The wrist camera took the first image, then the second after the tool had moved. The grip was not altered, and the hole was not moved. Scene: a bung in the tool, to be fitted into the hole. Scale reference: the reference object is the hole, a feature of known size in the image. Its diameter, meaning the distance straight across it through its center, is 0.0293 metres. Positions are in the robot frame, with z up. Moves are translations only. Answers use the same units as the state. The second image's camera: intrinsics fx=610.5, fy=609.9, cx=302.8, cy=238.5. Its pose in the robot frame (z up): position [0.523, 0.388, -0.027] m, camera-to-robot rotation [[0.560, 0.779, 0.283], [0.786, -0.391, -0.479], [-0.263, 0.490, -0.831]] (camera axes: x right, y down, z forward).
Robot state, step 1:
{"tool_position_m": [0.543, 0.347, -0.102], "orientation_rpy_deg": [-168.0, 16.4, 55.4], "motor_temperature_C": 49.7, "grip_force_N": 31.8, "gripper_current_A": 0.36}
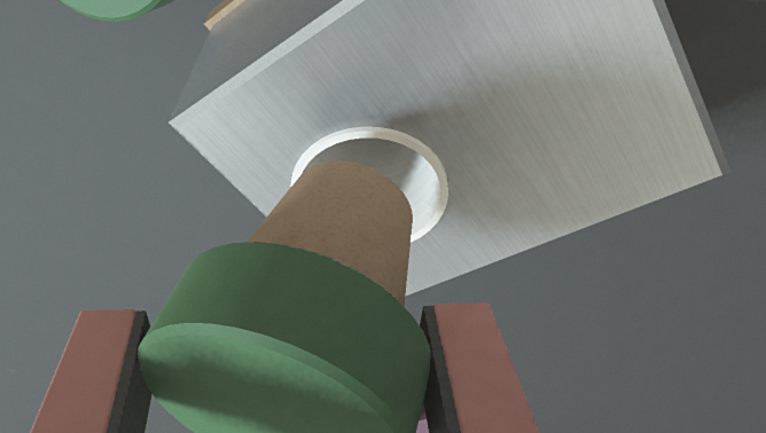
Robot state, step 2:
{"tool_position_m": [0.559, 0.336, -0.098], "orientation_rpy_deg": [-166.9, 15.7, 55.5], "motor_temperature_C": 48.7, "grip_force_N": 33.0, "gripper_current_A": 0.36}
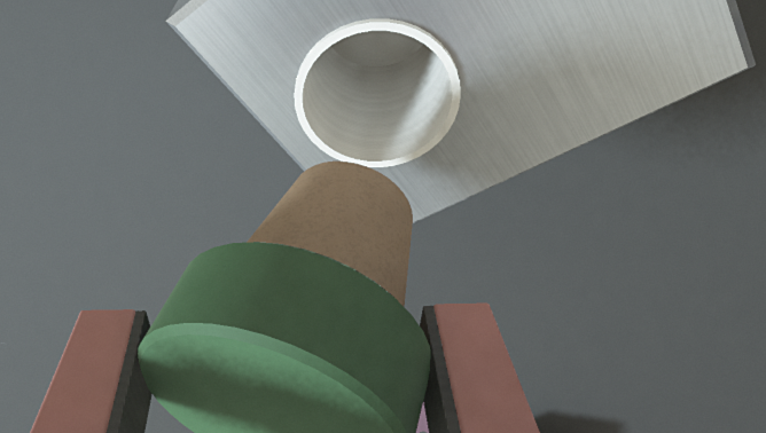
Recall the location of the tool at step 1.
[0.543, 0.347, -0.102]

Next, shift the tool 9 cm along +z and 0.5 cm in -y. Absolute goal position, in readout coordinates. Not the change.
[0.559, 0.331, -0.008]
